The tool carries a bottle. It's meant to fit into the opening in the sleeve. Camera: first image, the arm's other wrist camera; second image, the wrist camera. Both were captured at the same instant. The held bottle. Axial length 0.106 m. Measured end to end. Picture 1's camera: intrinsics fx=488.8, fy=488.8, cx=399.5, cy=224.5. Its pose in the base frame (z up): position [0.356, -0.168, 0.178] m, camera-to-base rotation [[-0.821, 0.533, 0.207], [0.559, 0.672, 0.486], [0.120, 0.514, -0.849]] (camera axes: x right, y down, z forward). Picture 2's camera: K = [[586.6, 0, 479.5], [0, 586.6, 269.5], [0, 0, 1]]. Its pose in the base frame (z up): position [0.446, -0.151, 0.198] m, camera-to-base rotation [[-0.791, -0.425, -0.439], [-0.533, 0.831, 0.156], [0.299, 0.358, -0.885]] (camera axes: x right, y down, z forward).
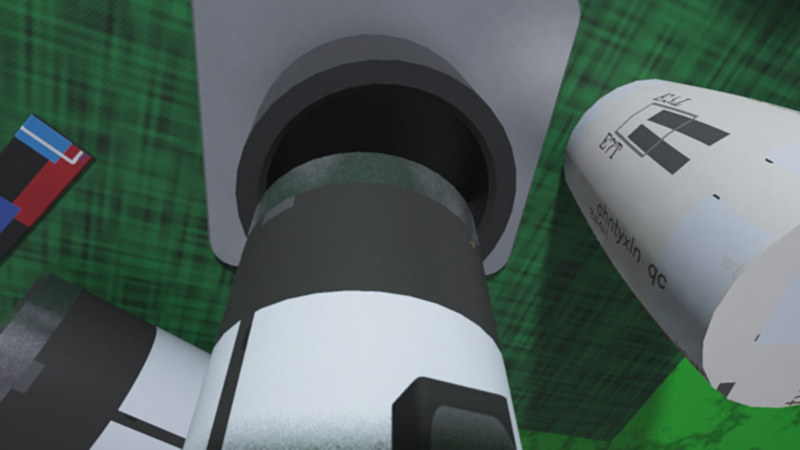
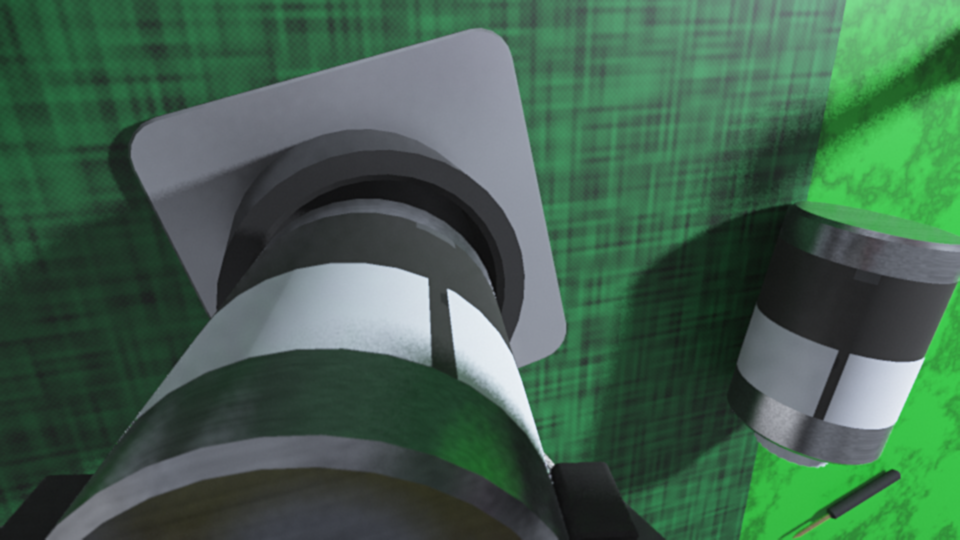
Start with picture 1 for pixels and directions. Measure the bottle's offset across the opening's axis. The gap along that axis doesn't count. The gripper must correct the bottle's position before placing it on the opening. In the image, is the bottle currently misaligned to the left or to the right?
To the left

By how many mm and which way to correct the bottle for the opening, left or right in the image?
6.3 mm right

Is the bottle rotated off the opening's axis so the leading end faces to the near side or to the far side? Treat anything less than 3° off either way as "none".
Near side

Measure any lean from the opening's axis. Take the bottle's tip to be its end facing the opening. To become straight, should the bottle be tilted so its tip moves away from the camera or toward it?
It should be tilted so its tip moves away from the camera.

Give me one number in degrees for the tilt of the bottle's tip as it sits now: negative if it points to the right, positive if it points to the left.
-6.3°

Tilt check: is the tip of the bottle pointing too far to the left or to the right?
right

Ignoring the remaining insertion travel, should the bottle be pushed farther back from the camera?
No.

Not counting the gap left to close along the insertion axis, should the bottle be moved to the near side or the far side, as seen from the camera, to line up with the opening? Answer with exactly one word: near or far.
near
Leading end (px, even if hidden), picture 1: [365, 240]
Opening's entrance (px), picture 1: [380, 203]
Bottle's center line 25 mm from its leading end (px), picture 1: [362, 309]
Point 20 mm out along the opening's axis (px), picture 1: [386, 236]
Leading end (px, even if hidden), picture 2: [373, 316]
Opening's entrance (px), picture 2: [382, 302]
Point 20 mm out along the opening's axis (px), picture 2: [394, 334]
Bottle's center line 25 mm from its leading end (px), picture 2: [365, 365]
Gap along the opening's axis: 17.3 mm
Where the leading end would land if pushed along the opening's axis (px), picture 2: [365, 290]
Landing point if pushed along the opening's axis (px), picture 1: [361, 211]

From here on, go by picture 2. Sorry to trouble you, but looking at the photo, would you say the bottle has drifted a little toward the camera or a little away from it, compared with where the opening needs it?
toward

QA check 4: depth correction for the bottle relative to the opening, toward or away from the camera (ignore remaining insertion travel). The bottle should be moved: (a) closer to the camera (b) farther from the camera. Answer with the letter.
b
